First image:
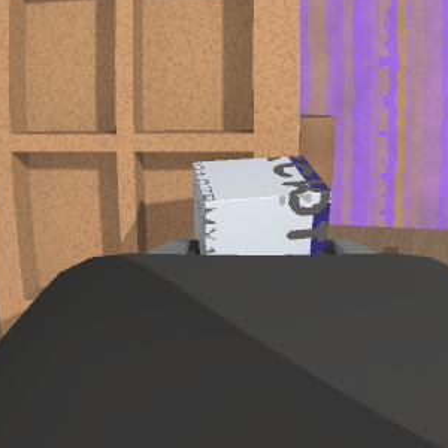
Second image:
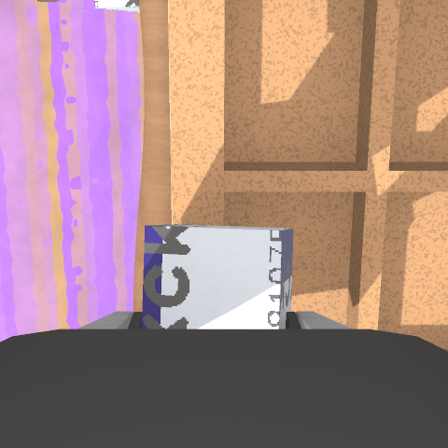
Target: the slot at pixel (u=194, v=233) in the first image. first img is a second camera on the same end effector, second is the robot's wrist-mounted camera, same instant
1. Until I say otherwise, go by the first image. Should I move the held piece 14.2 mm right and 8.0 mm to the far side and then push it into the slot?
Not yet. That move goes the wrong way. Swing the held piece's tail end 17 deg left and 11 deg to the near side, pivoting on its leading end. Move the held piece 14.2 mm left and 8.0 mm to the far side. Then push it straight in.
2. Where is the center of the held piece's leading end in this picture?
(247, 230)
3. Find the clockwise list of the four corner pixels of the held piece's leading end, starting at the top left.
(192, 162), (302, 155), (293, 287), (197, 298)
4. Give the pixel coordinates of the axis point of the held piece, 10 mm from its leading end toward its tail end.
(255, 249)
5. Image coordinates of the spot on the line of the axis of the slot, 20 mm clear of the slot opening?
(185, 254)
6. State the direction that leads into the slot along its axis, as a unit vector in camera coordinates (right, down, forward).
[0.00, -0.11, 0.99]
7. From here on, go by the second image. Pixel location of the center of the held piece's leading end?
(230, 315)
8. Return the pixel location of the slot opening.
(291, 284)
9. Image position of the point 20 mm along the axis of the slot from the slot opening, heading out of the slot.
(302, 317)
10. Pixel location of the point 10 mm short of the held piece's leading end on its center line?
(221, 322)
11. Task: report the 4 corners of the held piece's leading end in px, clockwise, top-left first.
(175, 224), (293, 228), (288, 410), (170, 398)
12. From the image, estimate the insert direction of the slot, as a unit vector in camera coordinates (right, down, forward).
[0.00, -0.24, 0.97]
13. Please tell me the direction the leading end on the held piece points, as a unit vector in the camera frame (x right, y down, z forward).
[0.23, 0.02, 0.97]
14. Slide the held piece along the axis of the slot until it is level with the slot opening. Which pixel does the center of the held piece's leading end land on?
(229, 298)
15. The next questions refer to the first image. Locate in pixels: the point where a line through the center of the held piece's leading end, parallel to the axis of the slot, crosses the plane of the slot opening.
(248, 221)
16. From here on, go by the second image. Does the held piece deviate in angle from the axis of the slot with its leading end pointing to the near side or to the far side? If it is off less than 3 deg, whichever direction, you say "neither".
Far side
